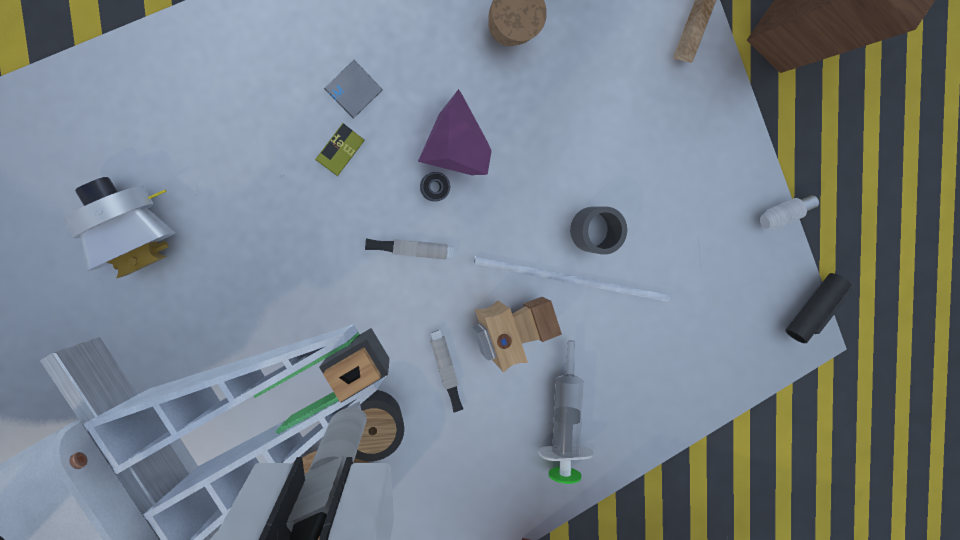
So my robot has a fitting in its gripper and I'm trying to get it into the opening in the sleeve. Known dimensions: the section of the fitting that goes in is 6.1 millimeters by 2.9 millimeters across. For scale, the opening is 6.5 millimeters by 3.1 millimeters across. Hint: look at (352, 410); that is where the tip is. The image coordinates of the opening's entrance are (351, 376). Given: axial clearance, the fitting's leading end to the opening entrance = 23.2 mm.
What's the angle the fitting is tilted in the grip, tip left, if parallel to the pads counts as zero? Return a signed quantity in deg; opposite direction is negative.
1

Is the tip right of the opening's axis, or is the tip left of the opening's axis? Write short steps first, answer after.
Tip at (352, 410), opening at (351, 376)
Gap along the axis ≈ 23.2 mm
Pushed straight in, it lands at (359, 388)
Its miss has a component of 7.4 px right
Scale that way ≈ 3.67 px/mm
Offset = 7.4 / 3.67 = 2.0 mm
So: right

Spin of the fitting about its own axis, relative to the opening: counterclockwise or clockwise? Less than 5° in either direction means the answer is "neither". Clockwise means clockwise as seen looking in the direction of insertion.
neither

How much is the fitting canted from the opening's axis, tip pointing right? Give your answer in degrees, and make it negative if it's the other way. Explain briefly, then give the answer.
Tip at (352, 410)
30 mm back along its center line: (319, 497)
If it were straight, that would be at (338, 454)
The difference has a component of 20.0 px left
At about 5.51 px/mm, that's 20.0 / 5.51 = 3.6 mm
Its rear end leans asin(3.6 / 30) = 7° that way, so its tip points right
So: 7

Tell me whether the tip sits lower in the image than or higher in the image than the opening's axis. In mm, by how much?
3.5 mm lower

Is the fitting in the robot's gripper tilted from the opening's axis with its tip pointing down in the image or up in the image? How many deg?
17° up

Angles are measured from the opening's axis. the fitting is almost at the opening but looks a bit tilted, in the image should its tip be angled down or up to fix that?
its tip should be angled down.

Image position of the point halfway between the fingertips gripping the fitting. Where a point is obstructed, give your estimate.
(328, 486)

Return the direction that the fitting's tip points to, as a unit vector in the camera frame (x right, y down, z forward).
[-0.01, -0.31, 0.95]

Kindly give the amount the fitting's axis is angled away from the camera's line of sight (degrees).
34

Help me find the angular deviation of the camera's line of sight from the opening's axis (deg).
13

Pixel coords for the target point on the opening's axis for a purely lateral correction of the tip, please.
(343, 396)
